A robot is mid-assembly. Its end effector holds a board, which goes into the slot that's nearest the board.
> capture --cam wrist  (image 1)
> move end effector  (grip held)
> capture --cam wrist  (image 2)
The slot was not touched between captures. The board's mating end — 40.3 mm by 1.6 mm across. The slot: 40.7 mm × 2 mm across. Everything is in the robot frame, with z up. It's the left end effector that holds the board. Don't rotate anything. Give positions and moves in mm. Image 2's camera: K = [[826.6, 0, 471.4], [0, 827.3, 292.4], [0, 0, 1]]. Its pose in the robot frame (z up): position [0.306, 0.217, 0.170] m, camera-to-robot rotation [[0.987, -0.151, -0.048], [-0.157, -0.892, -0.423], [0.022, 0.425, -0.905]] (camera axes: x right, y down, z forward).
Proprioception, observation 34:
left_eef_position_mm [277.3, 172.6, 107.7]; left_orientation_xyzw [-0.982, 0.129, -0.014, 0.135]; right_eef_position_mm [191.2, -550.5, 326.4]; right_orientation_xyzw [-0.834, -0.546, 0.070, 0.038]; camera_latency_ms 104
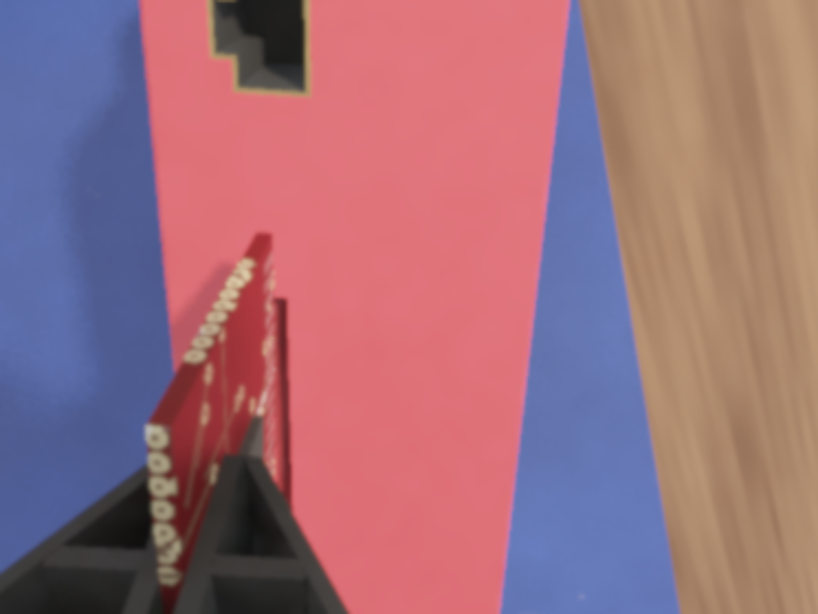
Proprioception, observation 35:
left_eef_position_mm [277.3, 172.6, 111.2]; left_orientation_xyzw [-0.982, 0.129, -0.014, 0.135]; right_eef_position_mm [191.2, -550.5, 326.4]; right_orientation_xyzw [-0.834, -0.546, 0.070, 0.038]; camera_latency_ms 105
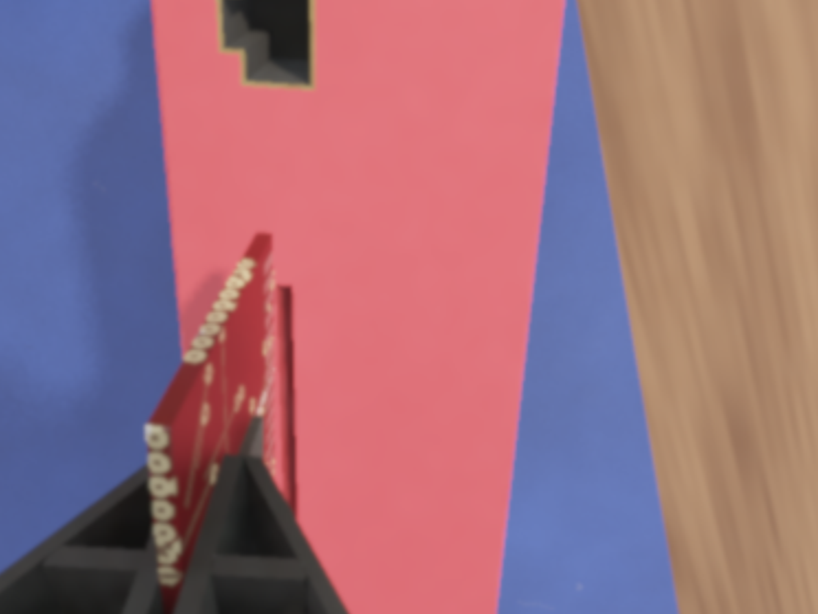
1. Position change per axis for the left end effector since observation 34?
[0.0, 0.0, 3.5]

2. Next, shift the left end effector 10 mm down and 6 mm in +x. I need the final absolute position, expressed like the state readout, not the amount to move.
[283.3, 172.6, 101.2]

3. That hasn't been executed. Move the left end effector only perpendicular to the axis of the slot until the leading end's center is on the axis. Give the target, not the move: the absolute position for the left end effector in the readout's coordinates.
[273.9, 160.3, 111.2]

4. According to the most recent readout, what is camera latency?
105 ms
